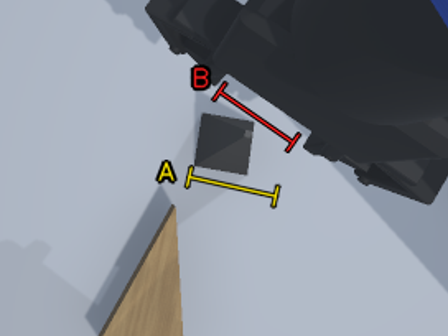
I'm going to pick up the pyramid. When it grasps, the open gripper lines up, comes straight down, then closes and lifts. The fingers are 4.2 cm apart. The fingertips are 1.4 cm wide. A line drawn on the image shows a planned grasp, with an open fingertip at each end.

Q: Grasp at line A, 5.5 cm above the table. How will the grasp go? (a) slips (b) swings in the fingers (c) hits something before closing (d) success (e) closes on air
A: e
